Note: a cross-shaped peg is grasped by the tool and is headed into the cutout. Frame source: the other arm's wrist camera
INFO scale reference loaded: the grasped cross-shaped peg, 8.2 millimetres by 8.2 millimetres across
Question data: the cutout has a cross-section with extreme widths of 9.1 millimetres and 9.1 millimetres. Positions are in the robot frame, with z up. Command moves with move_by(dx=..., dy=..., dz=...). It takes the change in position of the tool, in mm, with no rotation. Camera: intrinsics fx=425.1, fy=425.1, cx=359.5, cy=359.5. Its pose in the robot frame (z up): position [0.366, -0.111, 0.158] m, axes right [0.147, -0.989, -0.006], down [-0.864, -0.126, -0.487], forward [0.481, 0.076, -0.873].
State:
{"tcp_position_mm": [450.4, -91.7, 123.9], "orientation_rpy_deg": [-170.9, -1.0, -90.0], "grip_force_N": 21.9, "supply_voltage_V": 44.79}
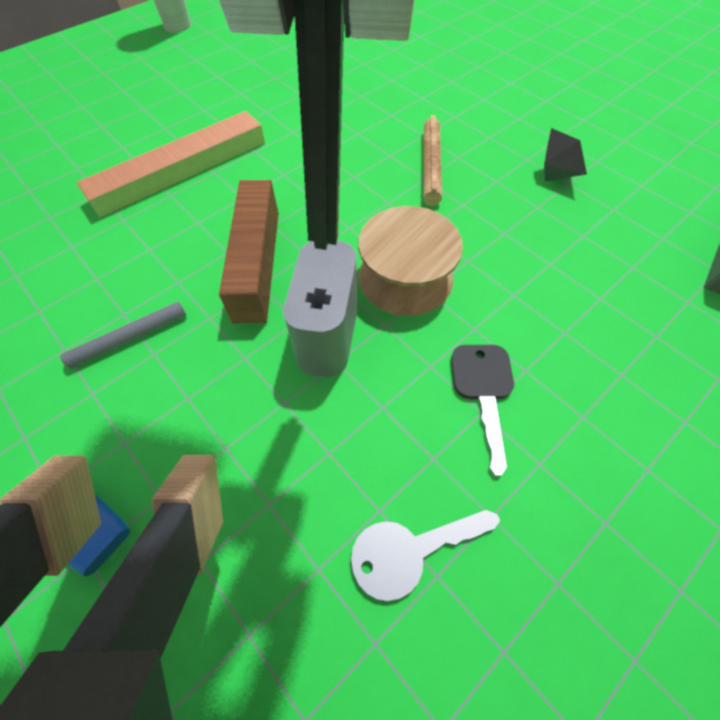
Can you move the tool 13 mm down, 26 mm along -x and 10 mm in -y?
move_by(dx=-26.0, dy=-10.0, dz=-13.0)
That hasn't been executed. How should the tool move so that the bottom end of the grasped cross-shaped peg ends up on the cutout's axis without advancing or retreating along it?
move_by(dx=4.7, dy=5.5, dz=0.0)
